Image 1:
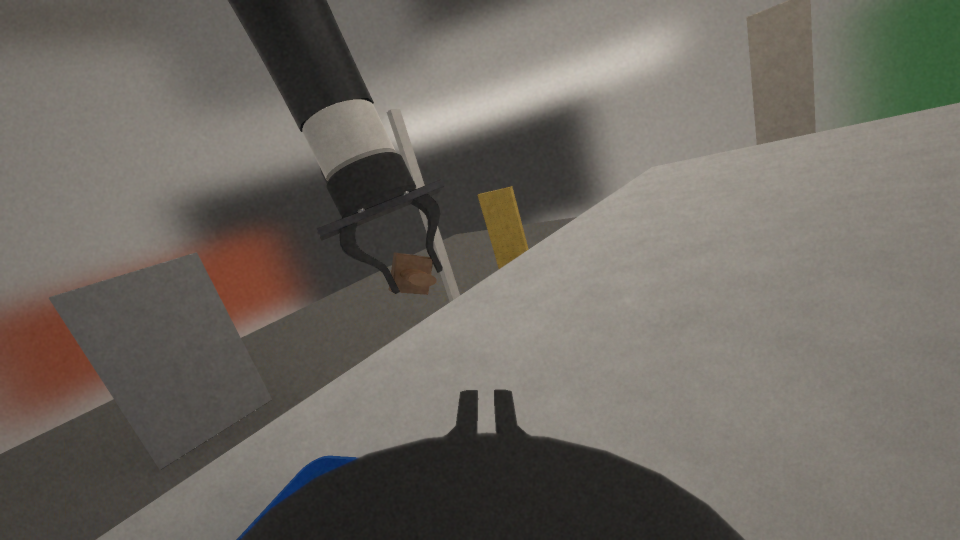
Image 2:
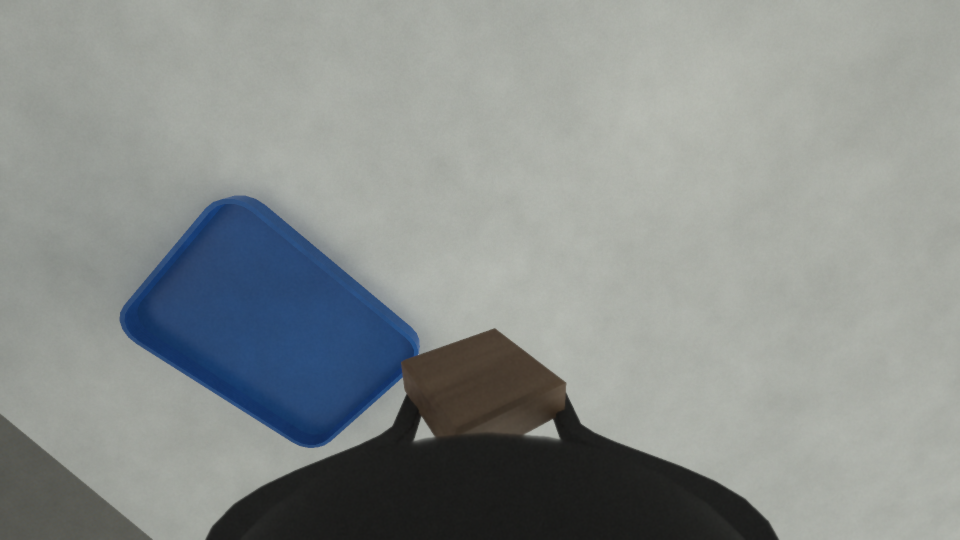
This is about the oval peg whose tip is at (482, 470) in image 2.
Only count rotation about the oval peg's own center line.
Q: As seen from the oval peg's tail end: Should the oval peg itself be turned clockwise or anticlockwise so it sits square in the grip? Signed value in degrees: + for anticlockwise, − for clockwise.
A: -32
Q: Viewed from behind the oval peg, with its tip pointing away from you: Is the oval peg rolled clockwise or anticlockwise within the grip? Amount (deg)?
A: 32° anticlockwise
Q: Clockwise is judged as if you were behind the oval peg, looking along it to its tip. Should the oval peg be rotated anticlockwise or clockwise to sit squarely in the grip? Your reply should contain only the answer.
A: clockwise
